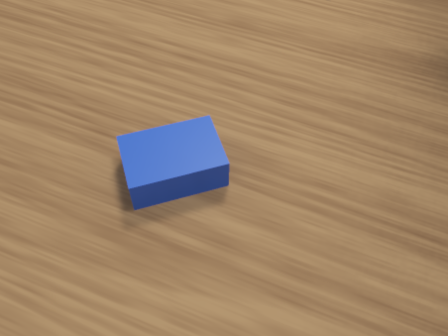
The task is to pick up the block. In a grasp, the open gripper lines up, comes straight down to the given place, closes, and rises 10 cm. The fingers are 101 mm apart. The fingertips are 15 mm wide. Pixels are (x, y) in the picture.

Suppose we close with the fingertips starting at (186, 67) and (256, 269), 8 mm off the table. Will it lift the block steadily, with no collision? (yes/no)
yes
